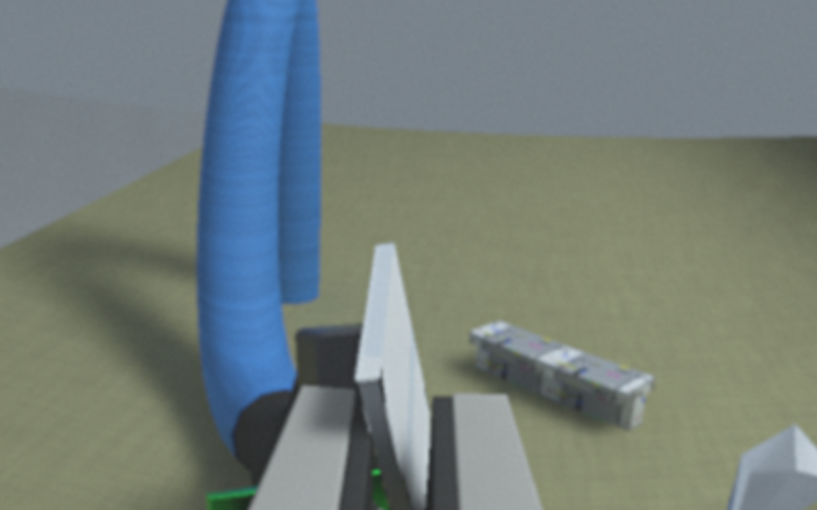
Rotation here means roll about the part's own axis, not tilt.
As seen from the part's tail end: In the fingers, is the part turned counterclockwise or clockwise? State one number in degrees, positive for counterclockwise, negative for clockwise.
13
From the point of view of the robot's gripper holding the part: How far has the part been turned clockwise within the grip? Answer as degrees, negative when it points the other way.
-13
